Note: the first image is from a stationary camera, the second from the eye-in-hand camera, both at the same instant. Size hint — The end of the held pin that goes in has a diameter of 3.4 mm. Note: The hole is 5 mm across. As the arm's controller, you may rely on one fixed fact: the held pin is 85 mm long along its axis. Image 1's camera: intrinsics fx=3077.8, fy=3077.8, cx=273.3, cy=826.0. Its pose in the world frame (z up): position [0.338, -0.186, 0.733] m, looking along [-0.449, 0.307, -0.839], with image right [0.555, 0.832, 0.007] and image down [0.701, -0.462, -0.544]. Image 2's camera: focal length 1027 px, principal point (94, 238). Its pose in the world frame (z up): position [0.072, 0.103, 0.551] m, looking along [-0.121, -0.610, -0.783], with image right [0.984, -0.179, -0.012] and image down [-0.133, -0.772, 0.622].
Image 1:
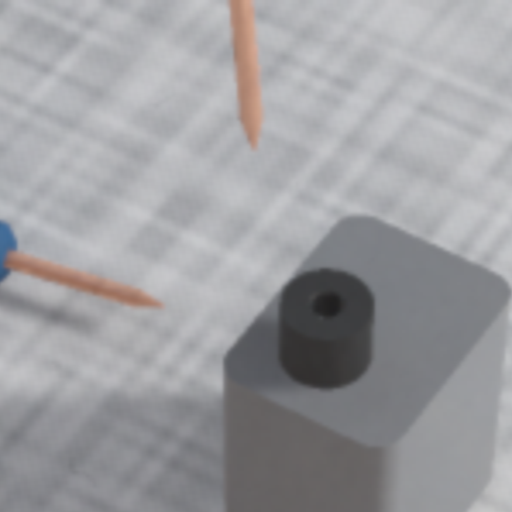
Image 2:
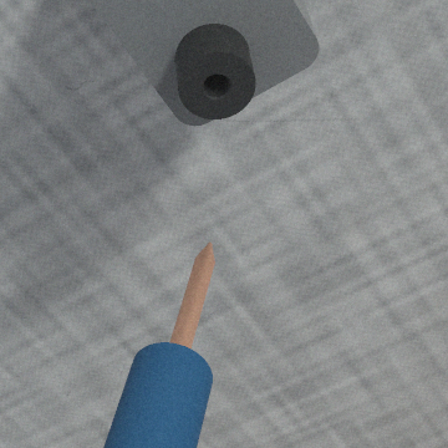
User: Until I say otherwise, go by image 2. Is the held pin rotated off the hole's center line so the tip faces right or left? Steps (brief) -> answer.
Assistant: Tip at (210, 243)
30 mm back along its center line: (175, 363)
If it were straight, that would be at (225, 371)
The difference has a component of 49.0 px left
At about 6.82 px/mm, that's 49.0 / 6.82 = 7.2 mm
Its tail end leans asin(7.2 / 30) = 14° that way, so its tip points right
=> right
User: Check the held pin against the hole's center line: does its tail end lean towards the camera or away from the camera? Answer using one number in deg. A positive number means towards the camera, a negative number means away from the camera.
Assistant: 4
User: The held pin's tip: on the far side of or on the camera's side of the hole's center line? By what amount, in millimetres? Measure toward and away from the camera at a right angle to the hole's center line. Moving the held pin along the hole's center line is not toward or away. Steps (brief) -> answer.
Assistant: Image 2: tip at (210, 243), hole at (216, 86)
Image 1: tip at (254, 150), hole at (326, 303)
Let g be the gap along the axis, d the offset away from image 2's camera, and s the offset to the right in image 2
s ≈ -5.0 mm
In image 2 it looks 25.8 mm out along the axis: 0.51 g + 0.86 d + 0.02 s = 25.8
In image 1 it looks 21.5 mm out along the axis: 0.68 g - 0.43 d - 0.6 s = 21.5
Solving: g = 33.6 mm, d = 10.2 mm
=> far side, 10.2 mm
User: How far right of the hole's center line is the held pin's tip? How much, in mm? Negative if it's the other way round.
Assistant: -5.0
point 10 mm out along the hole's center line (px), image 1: (328, 258)
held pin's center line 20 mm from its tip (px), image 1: (242, 24)
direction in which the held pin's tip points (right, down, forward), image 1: [0.07, 0.72, 0.69]
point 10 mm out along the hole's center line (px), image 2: (221, 114)
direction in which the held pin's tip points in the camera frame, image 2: [0.26, -0.59, 0.77]
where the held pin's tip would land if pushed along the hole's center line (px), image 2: (197, 135)
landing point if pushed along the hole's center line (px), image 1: (253, 310)
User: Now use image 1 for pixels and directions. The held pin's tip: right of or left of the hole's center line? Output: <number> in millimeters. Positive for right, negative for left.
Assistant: -11.2
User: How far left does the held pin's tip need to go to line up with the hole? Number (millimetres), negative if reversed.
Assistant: -11.2
